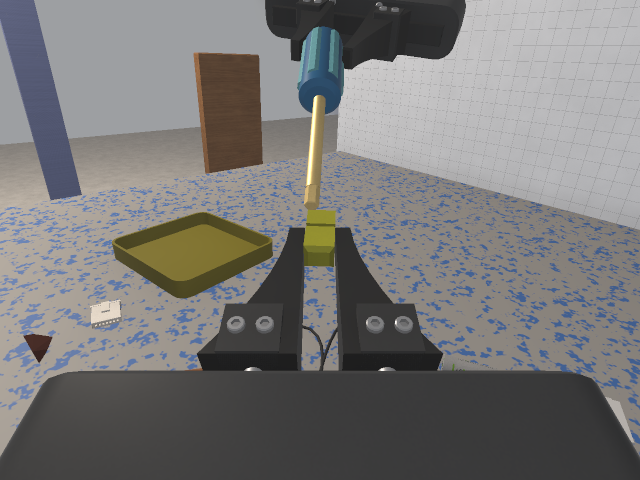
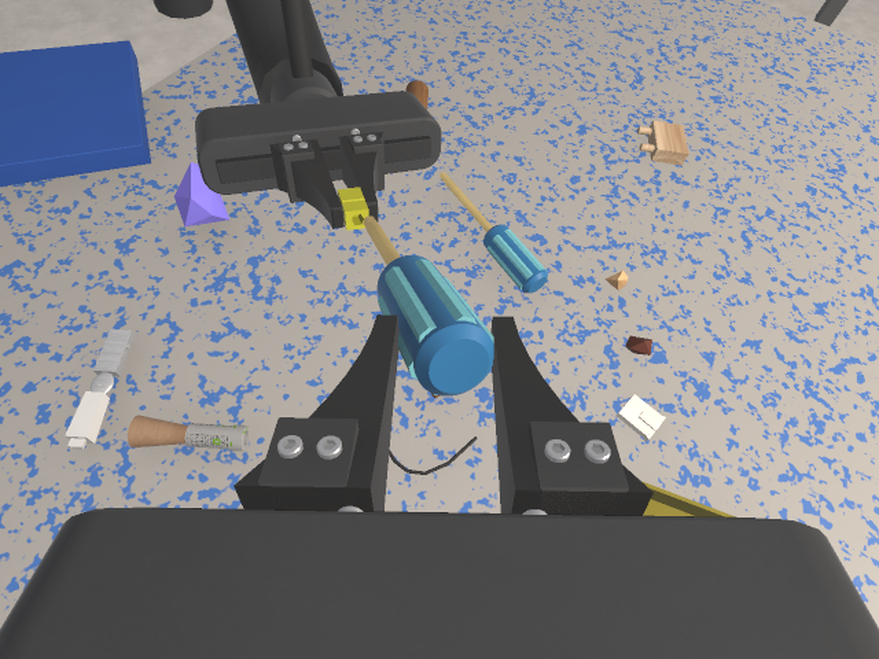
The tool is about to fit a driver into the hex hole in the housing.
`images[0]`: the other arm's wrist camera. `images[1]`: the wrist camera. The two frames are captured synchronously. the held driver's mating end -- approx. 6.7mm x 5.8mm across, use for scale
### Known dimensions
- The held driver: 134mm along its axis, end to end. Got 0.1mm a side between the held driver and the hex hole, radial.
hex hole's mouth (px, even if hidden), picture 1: [321, 220]
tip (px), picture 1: [311, 206]
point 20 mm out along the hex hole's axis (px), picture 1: [323, 193]
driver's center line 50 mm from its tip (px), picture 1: [317, 130]
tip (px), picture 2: [369, 221]
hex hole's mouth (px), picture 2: [357, 219]
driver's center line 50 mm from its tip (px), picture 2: [392, 258]
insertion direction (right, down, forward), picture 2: [-0.29, -0.67, 0.69]
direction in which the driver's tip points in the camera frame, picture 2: [-0.29, -0.47, 0.83]
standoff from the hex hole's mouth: 6.7 mm
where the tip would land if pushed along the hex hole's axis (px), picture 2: [366, 214]
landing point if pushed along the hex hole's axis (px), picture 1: [310, 215]

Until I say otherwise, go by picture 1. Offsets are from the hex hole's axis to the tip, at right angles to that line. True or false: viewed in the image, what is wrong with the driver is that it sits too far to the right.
False

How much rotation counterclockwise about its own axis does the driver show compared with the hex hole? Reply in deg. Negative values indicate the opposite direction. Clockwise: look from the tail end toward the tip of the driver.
+2

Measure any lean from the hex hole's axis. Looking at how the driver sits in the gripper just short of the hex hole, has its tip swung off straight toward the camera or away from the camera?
Its tip has swung 14° away from the camera.

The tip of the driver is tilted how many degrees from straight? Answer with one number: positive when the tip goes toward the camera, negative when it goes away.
-14°

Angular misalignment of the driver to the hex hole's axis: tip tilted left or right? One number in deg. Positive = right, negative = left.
+1

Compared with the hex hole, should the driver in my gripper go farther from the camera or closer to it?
It should go farther from the camera.

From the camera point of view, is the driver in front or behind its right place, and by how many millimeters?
In front, 1.9 mm
